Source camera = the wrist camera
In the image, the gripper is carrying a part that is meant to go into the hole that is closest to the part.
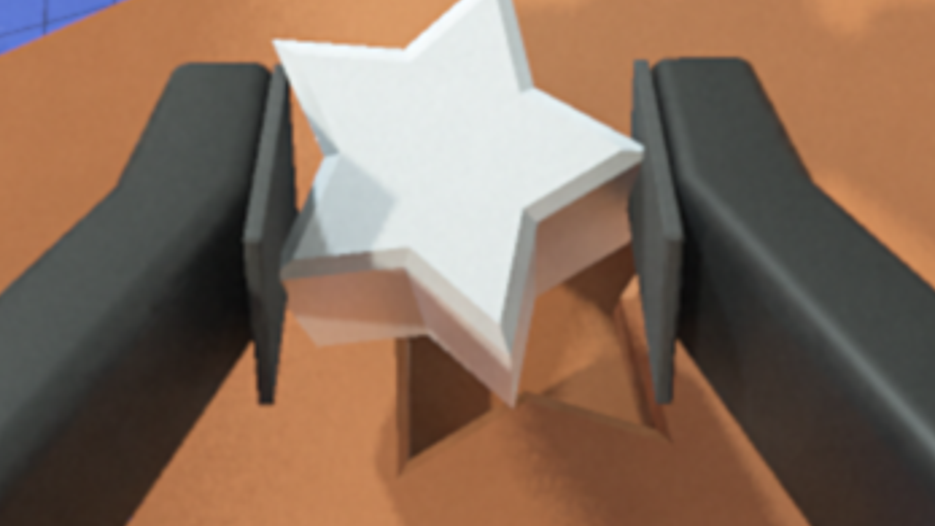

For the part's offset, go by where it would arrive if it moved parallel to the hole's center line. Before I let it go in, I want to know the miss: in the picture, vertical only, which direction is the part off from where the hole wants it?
Up

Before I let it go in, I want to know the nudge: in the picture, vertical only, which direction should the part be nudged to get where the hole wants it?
Down

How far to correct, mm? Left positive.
-4.8 mm

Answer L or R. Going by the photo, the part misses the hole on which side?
L

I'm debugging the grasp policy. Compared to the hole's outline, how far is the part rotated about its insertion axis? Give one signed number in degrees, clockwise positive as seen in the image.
25°

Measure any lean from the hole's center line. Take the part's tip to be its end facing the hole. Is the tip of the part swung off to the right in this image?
Yes.

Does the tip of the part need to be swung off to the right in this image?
No.
